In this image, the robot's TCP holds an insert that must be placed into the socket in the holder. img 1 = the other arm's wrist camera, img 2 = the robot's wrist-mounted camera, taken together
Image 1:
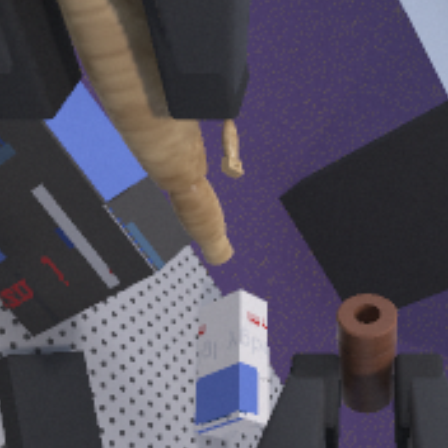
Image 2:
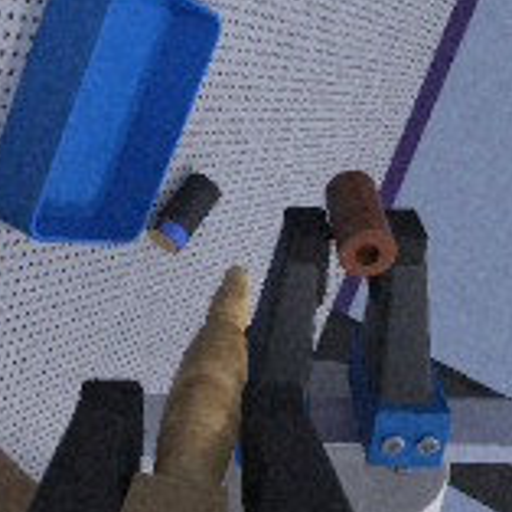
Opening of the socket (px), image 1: (367, 313)
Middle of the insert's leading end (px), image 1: (219, 255)
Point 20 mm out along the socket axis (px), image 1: (367, 229)
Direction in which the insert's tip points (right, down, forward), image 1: [0.18, 0.70, 0.69]
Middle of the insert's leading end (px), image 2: (237, 276)
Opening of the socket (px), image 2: (367, 255)
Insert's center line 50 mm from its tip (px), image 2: (182, 495)
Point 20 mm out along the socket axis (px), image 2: (384, 320)
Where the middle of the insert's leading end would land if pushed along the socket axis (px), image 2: (235, 240)
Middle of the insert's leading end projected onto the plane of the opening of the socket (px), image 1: (229, 301)
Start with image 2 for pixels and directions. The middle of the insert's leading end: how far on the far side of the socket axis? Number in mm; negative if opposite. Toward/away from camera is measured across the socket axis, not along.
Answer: -8.7
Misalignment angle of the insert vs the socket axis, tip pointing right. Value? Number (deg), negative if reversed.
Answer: 10.4
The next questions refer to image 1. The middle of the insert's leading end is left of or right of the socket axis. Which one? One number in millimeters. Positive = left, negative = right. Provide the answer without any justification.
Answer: 25.4
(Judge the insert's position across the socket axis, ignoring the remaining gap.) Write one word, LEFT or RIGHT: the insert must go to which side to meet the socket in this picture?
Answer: RIGHT
